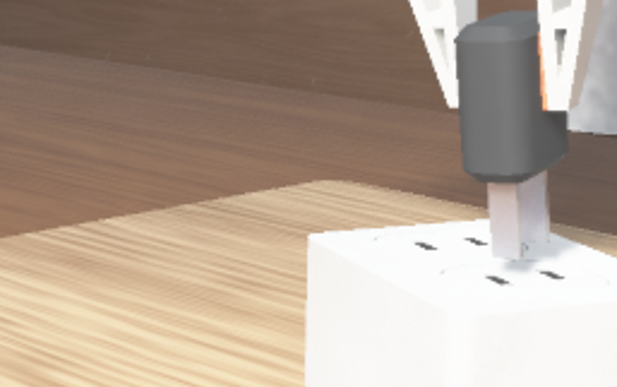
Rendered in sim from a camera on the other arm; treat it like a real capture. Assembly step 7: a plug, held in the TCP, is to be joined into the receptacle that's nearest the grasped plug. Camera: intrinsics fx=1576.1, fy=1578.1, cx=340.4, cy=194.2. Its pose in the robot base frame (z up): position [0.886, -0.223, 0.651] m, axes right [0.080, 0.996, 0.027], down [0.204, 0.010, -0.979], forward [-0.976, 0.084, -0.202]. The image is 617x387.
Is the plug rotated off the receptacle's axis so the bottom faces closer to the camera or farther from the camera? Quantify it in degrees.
3° farther

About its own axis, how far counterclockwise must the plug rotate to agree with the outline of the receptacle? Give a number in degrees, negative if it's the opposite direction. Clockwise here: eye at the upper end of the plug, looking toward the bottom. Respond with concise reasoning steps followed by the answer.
Across its bottom, its midline runs from (507, 248) to (535, 251)
Matched to the receptacle, that would run from (513, 246) to (529, 253)
So it's rolled about 32° counterclockwise
Answer: -32

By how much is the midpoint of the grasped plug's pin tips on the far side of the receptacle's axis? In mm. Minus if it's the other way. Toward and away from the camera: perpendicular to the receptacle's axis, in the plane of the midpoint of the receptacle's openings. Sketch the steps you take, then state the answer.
Bottom at (521, 250), receptacle at (524, 277)
Gap along the axis ≈ 4.7 mm
Pushed straight in, it lands at (520, 272)
Its miss has a component of 5.1 px farther from the camera
Scale that way ≈ 1.22 px/mm
Offset = 5.1 / 1.22 = 4.2 mm
Answer: +4.2

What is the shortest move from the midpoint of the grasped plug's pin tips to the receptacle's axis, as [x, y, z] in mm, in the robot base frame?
[4.3, 0.1, 0.0]

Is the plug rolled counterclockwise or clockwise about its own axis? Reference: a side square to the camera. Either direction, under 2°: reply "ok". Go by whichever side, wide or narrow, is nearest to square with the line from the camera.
clockwise

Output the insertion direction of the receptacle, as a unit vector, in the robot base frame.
[0.00, 0.00, -1.00]

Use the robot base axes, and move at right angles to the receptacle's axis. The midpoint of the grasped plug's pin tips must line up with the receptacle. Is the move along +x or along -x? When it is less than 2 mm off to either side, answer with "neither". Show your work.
Move right ≈ 1.0 mm, along [0.20, 0.98, 0.00]
Move farther from the camera ≈ -4.2 mm, along [-0.98, 0.20, 0.00]
x: 1.0 × 0.2 + -4.2 × -0.98 = 4.3 mm
Answer: +x

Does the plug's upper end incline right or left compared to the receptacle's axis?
left

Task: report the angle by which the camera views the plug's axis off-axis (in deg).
73

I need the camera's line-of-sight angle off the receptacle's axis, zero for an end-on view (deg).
76

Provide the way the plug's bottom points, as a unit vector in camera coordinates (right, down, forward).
[0.08, 0.97, 0.24]

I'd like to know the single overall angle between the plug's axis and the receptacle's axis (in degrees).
7
